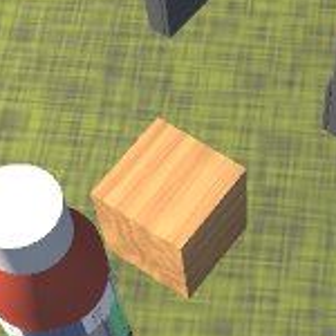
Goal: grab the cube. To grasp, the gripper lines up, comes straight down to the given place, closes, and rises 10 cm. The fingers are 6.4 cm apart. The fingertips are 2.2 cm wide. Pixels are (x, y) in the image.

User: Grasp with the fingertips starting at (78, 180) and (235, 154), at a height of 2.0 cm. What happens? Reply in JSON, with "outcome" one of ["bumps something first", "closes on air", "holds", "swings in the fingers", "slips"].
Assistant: {"outcome": "slips"}
